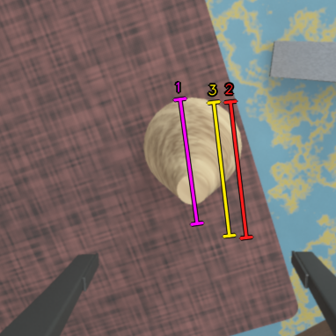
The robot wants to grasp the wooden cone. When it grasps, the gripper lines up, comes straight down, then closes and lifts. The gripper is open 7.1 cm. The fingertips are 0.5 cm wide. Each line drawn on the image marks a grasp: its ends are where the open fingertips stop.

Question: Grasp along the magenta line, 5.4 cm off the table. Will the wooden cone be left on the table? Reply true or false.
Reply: false
